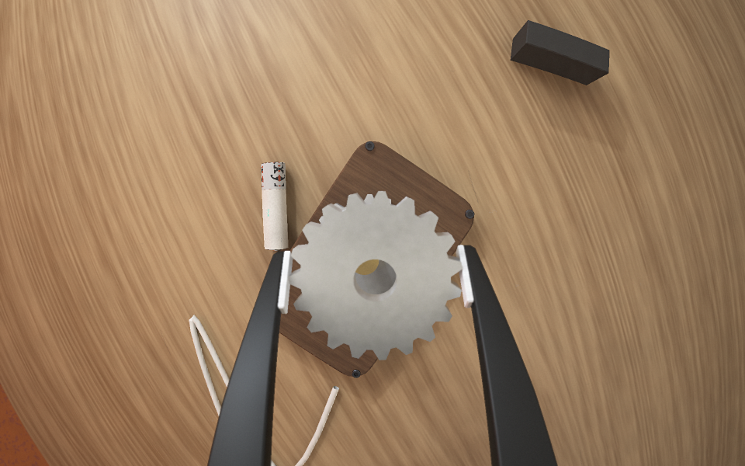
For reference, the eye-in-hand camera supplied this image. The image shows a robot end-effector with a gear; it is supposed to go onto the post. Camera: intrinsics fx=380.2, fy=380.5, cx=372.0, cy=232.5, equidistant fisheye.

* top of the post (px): [364, 260]
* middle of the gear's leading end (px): [375, 274]
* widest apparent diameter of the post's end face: 30 px
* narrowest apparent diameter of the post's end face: 29 px
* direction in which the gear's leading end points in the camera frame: [0.03, -0.13, 0.99]
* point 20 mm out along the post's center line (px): [361, 268]
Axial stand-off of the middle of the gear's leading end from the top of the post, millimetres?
Can't tell exactly from nearly end-on: probably 26 to 45 mm. A side view would help.
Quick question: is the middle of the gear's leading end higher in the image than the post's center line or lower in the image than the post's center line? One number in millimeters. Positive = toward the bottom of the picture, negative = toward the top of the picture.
-0.4
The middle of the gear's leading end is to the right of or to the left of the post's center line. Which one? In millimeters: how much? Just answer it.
6.2 mm right
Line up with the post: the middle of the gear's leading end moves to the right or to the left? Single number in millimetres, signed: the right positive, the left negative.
-6.2
